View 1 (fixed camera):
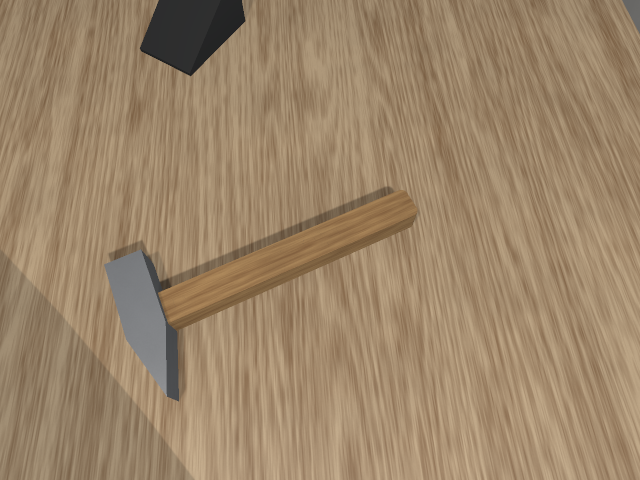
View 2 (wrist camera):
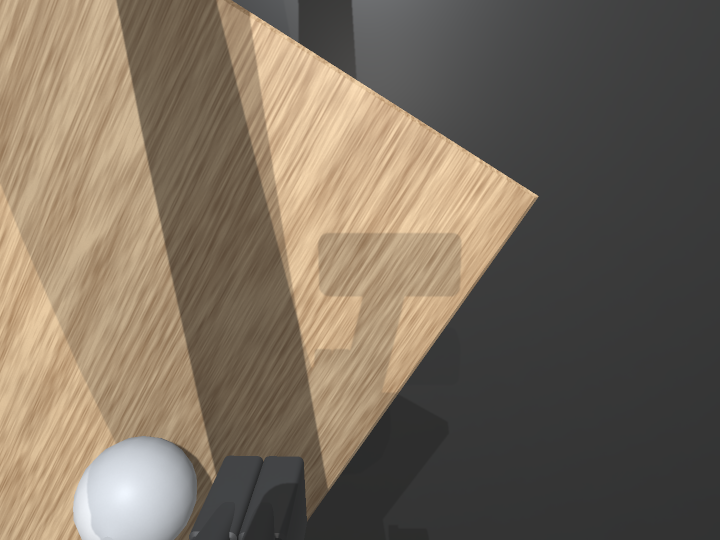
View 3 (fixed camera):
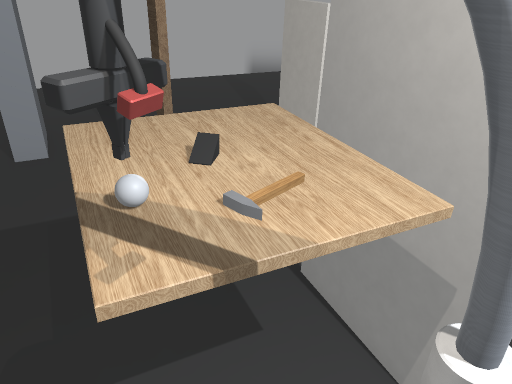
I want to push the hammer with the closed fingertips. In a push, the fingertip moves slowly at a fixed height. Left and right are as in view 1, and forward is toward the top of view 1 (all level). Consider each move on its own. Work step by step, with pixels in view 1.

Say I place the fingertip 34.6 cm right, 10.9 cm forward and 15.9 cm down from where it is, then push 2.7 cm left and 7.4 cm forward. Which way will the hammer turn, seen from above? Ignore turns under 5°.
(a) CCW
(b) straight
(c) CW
Center of mass: (163, 307)
Path: (386, 276) to (341, 177)
Looking along the push, its line passes 13.6 cm right of the center of mass.
Pushing on the right turns it counterclockwise.
Answer: a

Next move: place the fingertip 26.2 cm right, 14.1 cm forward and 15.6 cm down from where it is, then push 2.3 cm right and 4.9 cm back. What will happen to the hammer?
Center of mass: (163, 307)
Path: (255, 229) to (289, 300)
Looking along the push, its line passes 7.1 cm left of the center of mass.
Pushing on the left turns it clockwise.
Answer: It slides, and turns clockwise by about 30° (seen from above).

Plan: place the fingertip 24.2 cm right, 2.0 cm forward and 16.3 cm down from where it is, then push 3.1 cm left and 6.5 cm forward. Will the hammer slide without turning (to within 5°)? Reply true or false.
Center of mass: (163, 307)
Path: (209, 429) to (170, 316)
Looking along the push, its line passes 0.1 cm right of the center of mass.
That leaves almost no lever to turn it.
Answer: true
